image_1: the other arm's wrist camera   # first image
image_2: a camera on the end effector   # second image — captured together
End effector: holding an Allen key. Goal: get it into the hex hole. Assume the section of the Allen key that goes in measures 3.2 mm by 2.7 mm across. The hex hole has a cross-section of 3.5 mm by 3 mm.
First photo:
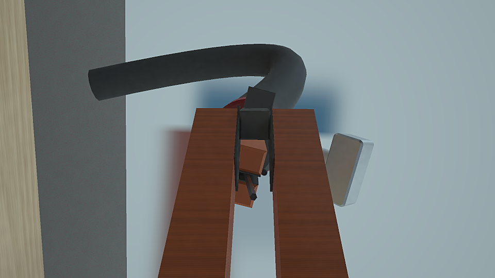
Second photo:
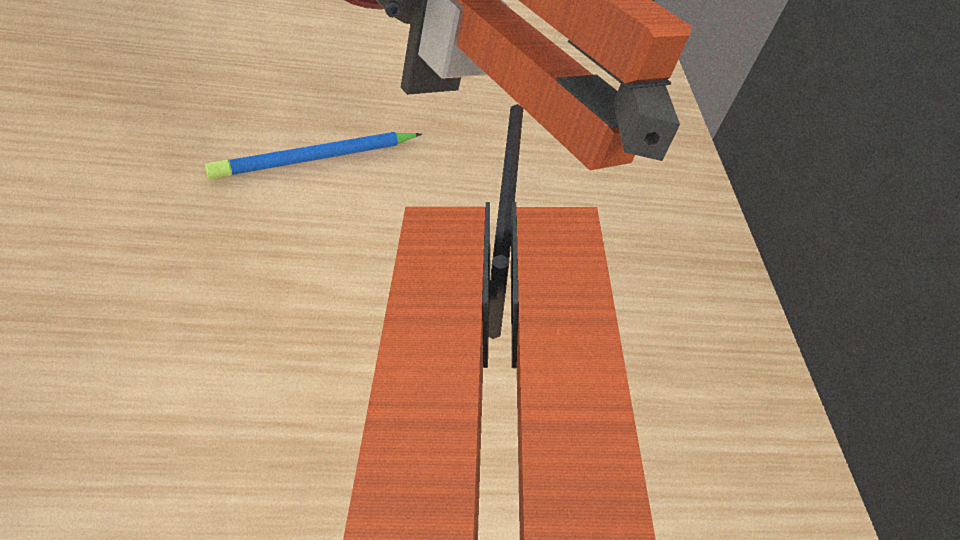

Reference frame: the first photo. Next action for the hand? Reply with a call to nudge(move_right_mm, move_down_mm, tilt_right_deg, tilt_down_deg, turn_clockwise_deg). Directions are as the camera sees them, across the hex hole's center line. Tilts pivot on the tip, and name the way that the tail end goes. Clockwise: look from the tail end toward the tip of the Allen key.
nudge(0.5, -30.1, 5, -2, 10)
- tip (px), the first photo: (253, 197)
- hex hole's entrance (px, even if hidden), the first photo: (254, 120)
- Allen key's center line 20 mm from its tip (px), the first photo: (249, 185)
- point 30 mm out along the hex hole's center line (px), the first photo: (254, 115)
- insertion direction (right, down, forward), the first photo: [-0.02, 0.13, -0.99]
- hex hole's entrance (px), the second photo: (651, 138)
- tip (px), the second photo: (516, 110)
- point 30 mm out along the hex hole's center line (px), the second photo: (676, 222)
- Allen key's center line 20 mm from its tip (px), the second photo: (510, 167)
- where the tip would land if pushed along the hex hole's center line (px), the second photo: (516, 108)
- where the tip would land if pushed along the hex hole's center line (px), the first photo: (253, 197)
